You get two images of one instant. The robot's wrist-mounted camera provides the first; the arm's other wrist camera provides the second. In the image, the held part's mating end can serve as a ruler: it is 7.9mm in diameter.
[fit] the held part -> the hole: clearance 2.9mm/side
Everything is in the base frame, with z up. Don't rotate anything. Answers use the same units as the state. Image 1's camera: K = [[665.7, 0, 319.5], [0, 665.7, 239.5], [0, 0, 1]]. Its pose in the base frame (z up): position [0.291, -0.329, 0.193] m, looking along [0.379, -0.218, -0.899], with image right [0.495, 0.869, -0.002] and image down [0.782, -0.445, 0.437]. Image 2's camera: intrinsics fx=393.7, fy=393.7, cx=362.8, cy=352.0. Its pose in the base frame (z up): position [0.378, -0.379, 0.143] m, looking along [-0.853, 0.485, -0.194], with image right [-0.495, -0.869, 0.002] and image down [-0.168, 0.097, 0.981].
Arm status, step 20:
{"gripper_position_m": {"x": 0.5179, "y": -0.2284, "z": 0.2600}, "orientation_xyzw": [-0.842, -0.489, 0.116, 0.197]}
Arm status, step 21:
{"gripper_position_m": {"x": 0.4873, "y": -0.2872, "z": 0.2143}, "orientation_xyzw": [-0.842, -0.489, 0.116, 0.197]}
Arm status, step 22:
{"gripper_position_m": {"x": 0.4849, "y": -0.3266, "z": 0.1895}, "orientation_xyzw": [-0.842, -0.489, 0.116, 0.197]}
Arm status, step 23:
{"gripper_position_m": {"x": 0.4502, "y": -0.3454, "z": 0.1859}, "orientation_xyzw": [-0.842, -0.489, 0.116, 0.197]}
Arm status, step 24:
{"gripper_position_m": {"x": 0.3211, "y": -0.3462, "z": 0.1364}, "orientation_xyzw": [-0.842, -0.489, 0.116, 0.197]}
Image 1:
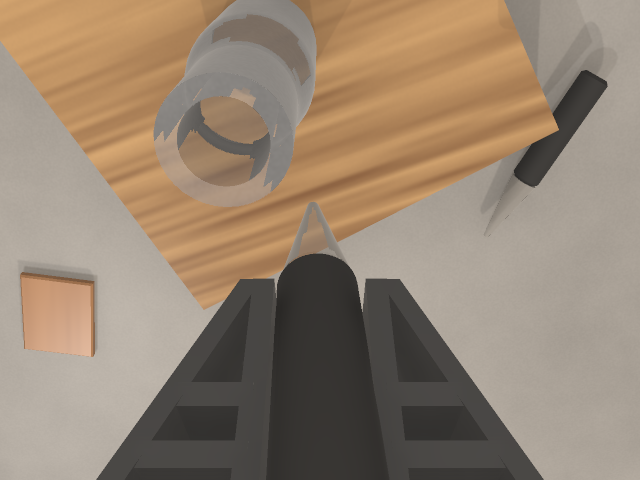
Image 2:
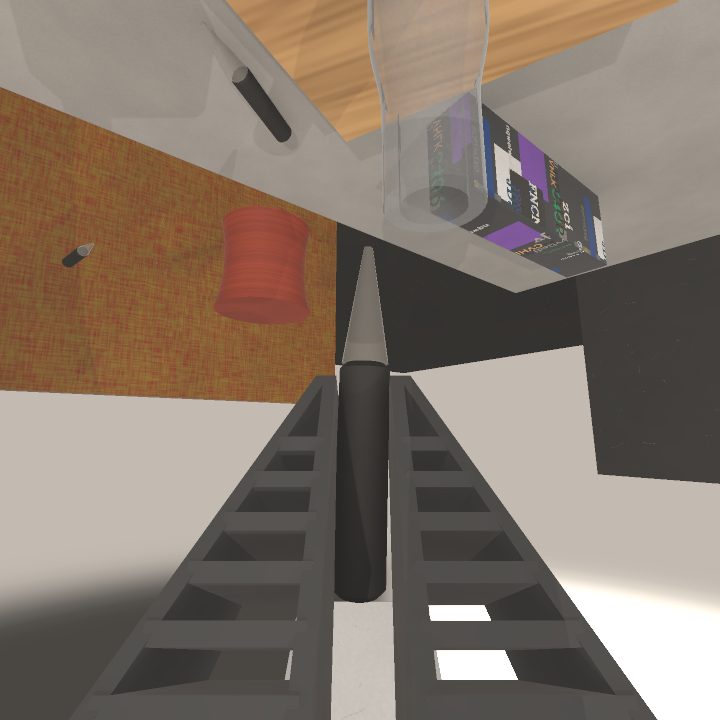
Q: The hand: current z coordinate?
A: 0.1364

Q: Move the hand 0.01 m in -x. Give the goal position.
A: {"x": 0.3111, "y": -0.3462, "z": 0.1364}

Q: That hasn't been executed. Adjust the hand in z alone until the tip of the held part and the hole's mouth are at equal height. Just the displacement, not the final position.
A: {"x": 0.0000, "y": 0.0000, "z": -0.0114}
